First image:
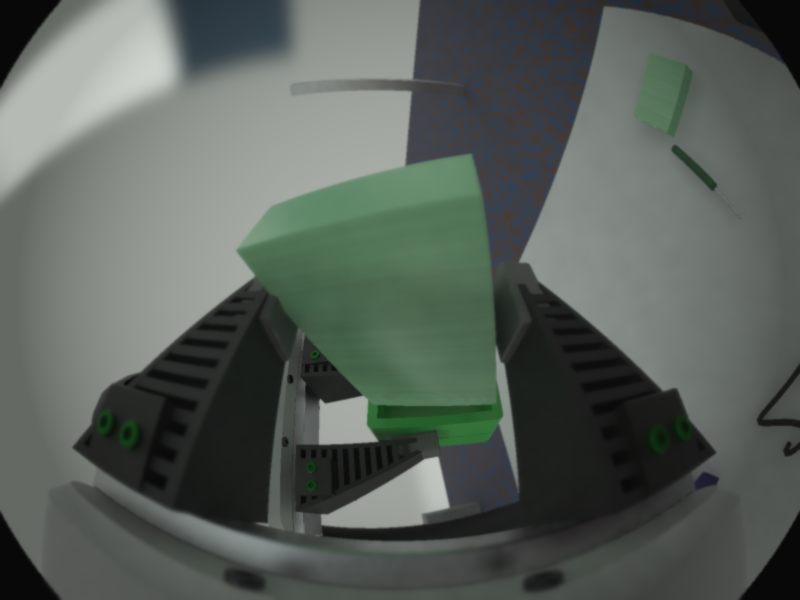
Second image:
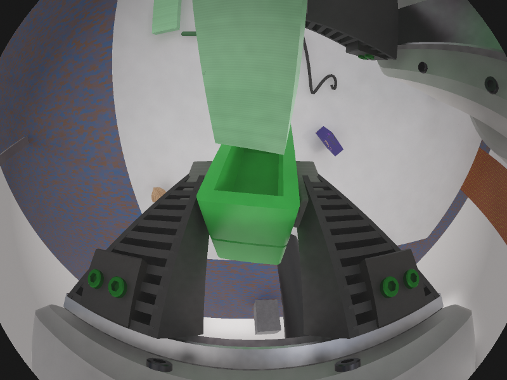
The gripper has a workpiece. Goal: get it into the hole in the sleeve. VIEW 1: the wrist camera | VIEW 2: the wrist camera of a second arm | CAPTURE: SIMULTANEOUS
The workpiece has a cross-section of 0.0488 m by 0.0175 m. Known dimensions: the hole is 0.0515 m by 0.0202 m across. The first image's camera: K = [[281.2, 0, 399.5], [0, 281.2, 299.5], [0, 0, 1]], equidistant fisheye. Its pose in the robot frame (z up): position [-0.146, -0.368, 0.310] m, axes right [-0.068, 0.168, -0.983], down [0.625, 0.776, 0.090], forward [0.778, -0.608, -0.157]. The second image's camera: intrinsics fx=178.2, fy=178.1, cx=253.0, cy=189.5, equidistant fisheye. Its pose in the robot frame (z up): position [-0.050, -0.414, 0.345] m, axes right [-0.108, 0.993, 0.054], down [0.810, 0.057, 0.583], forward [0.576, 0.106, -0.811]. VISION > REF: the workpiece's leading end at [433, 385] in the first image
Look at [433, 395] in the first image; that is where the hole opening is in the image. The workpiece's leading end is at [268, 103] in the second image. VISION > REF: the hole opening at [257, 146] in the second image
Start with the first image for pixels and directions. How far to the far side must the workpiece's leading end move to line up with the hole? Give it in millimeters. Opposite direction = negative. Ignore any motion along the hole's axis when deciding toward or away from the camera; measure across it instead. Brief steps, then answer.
The first image: tip at [433, 385], hole at [433, 395]
The second image: tip at [268, 103], hole at [257, 146]
Let g be the gap along the axis, d the offset away from the first image's camera, and s the offset to the right in the first image
s ≈ 0.1 mm
In the first image it looks 4.0 mm out along the axis: 0.4 g + 0.92 d = 4.0
In the second image it looks 15.1 mm out along the axis: 0.86 g + 0.07 d + 0.51 s = 15.1
Solving: g = 17.8 mm, d = -3.4 mm
Answer: +3.4
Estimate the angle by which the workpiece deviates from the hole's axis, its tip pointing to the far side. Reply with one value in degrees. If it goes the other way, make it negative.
+1
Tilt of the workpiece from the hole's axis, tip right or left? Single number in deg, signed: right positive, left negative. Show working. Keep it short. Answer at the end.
Tip at [433, 385]
50 mm back along its center line: [395, 304]
If it were straight, that would be at [430, 298]
The difference has a component of 35.9 px left
At about 3.92 px/mm, that's 35.9 / 3.92 = 9.2 mm
Its rear end leans asin(9.2 / 50) = 11° that way, so its tip points right
Answer: +11
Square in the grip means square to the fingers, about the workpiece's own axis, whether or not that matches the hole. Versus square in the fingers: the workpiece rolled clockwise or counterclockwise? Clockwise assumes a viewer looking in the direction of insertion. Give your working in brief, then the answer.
Across its tip, its midline runs from [376, 385] to [495, 382]
Square in the fingers, that would run from [375, 393] to [494, 374]
So it's rolled about 8° clockwise
Answer: clockwise
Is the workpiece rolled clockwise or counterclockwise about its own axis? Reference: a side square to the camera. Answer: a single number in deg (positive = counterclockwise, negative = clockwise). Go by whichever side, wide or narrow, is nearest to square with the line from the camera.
-27
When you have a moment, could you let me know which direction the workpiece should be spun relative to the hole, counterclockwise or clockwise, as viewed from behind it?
Counterclockwise
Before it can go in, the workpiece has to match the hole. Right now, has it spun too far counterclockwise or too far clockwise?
clockwise
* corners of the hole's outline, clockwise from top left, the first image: [378, 379], [485, 371], [492, 410], [377, 418]
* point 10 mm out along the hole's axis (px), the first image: [433, 386]
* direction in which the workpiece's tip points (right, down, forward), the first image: [0.29, 0.65, 0.70]
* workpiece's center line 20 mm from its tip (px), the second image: [270, 47]
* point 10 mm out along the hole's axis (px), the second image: [257, 123]
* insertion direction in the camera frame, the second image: [0.00, 0.71, 0.71]
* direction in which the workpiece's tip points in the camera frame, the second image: [0.01, 0.57, 0.82]
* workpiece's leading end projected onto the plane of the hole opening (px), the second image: [266, 147]
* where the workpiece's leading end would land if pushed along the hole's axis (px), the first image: [434, 402]
